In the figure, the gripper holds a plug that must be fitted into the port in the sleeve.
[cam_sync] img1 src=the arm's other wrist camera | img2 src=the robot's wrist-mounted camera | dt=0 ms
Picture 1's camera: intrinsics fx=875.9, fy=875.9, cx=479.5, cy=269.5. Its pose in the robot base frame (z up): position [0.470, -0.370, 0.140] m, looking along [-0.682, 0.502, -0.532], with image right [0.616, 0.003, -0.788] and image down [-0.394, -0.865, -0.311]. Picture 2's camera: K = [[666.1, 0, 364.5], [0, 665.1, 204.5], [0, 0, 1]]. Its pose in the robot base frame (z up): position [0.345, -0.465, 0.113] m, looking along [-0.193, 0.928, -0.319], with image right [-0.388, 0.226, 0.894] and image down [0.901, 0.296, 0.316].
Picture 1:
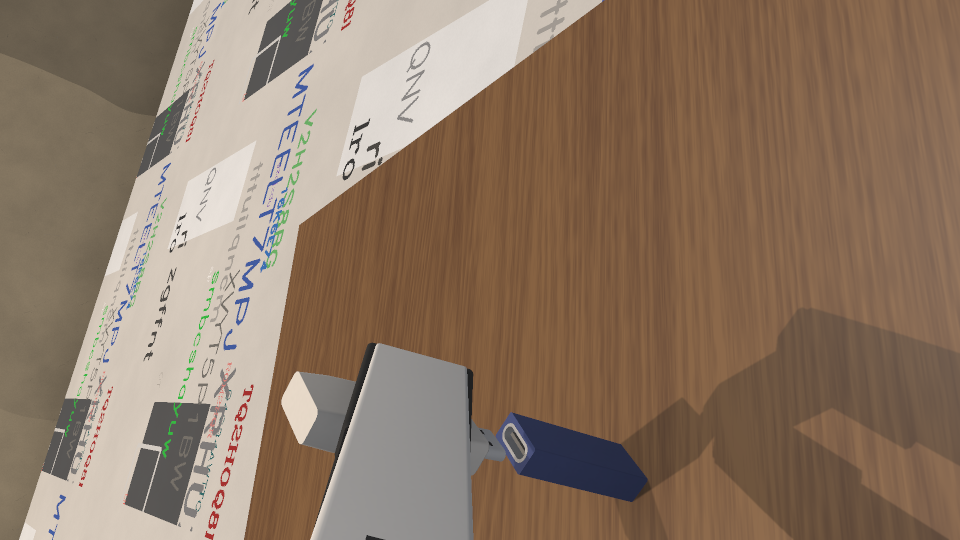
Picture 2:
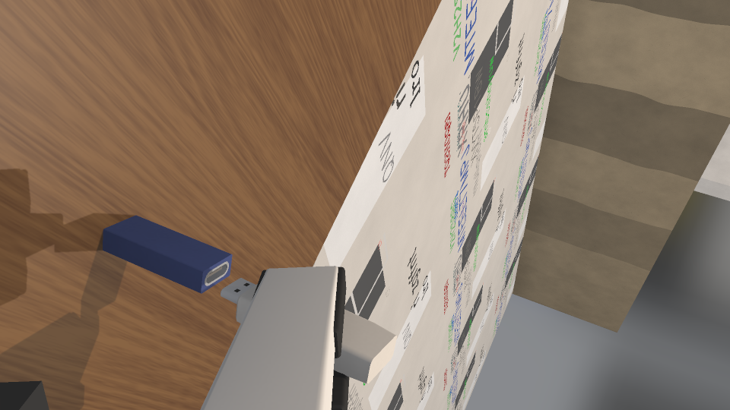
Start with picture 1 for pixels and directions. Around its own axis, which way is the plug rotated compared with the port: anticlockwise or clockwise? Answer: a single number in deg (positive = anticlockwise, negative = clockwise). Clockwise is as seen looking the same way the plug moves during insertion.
2
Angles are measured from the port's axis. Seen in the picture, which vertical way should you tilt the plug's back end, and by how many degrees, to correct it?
Up, 3°
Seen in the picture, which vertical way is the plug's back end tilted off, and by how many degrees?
Down, 3°
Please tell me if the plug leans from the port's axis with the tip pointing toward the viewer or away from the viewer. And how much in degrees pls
3° away
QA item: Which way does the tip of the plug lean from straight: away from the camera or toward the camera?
The tip leans 3° away from the camera.
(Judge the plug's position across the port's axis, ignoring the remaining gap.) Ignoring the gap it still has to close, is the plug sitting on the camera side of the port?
Yes
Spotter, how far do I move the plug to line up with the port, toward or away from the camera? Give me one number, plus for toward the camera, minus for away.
-2.5 mm
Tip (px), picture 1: (495, 445)
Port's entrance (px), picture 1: (514, 442)
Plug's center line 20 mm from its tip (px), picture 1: (411, 429)
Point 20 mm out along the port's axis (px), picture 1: (432, 420)
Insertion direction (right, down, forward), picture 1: [0.79, 0.31, 0.53]
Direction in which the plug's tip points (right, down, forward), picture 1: [0.76, 0.27, 0.59]
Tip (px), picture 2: (230, 286)
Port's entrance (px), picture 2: (216, 273)
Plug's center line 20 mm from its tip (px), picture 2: (297, 318)
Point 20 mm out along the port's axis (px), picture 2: (284, 302)
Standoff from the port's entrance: 6.3 mm
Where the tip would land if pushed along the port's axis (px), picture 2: (209, 277)
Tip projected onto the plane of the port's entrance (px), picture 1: (520, 452)
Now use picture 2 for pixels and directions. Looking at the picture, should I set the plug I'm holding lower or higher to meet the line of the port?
higher
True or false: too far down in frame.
True
